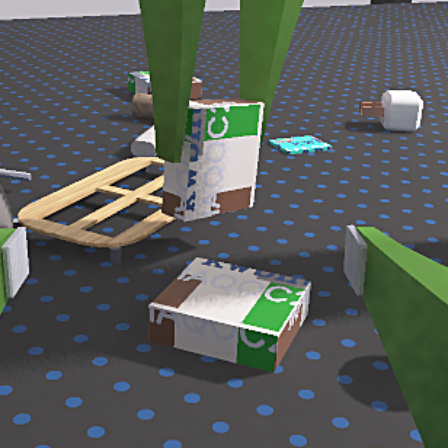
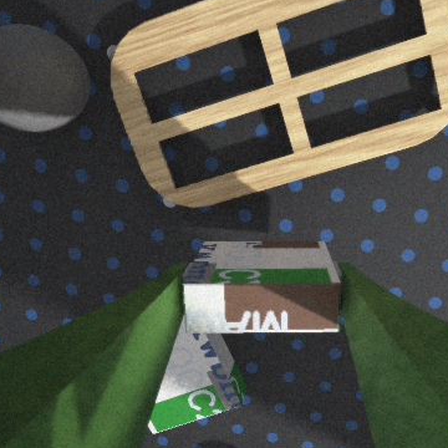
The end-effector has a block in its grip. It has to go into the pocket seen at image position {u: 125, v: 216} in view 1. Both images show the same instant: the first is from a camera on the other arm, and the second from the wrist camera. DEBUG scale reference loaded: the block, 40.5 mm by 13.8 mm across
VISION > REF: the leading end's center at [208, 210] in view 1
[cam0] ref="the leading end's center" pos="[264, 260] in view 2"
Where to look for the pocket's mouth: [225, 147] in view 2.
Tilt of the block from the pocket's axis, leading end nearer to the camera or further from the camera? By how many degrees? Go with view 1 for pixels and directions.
Nearer, 5°
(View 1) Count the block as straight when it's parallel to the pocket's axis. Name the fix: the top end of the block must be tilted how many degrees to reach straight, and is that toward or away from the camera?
5 degrees toward the camera
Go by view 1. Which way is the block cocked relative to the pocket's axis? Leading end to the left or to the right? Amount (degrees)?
Left, 3°
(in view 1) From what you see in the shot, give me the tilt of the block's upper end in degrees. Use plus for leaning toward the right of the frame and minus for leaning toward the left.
3°
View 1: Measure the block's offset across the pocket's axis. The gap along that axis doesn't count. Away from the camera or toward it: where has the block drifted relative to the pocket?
Toward it
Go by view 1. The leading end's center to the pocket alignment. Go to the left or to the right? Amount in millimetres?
Left, 35.3 mm
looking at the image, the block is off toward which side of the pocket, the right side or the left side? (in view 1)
the right side
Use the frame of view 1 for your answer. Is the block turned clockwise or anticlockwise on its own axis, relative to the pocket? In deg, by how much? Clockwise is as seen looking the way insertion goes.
Clockwise, 17°
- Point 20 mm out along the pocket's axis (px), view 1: [125, 173]
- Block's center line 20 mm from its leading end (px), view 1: [212, 163]
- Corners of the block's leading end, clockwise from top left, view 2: [206, 242], [323, 241], [322, 278], [207, 278]
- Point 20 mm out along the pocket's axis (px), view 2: [212, 154]
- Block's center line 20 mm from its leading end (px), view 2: [263, 278]
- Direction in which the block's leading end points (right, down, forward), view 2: [-0.02, -0.30, 0.95]
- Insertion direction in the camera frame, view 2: [0.08, -0.33, 0.94]
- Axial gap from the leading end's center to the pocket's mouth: 10.5 mm
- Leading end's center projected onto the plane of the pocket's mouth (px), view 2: [268, 251]
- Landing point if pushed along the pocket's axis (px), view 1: [207, 233]
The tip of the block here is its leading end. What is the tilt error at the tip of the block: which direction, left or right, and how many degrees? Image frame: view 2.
Left, 6°
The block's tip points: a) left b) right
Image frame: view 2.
a
